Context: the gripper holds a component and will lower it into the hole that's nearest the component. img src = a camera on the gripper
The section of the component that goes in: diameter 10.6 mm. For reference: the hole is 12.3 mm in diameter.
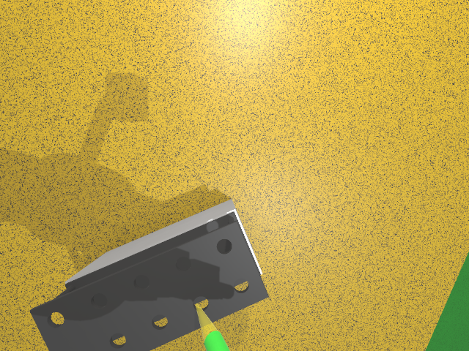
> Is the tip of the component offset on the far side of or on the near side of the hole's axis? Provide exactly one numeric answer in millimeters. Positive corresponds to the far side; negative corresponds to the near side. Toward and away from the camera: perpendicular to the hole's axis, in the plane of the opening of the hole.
-0.9
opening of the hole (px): (200, 303)
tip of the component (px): (196, 304)
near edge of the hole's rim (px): (202, 296)
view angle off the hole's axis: 33°
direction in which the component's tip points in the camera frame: [-0.44, -0.04, 0.90]
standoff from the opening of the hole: 2.9 mm
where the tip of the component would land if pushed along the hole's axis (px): (197, 302)
